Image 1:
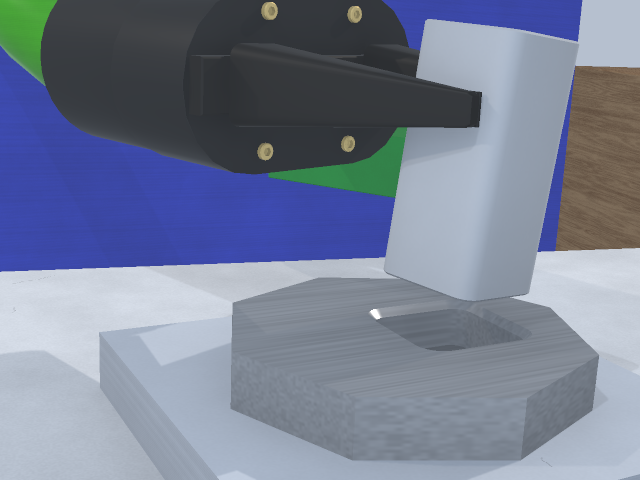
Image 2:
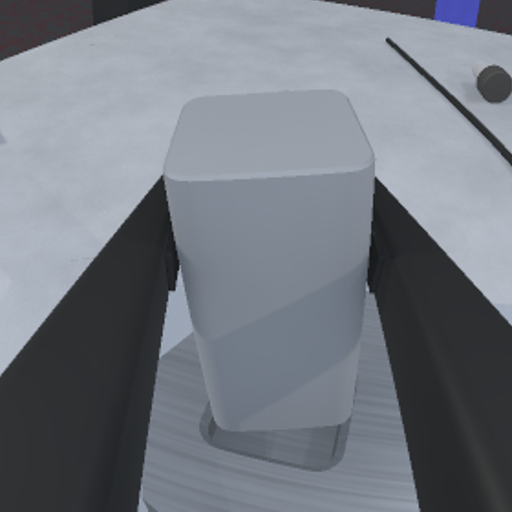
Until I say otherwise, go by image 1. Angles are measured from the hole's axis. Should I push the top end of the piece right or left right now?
Left
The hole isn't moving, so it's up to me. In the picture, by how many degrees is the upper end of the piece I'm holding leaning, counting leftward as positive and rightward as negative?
-6°
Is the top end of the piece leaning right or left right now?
Right
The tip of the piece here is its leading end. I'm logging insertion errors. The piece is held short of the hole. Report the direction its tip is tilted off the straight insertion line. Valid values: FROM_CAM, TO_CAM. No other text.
TO_CAM
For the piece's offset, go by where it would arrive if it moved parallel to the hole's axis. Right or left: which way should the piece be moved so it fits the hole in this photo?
left
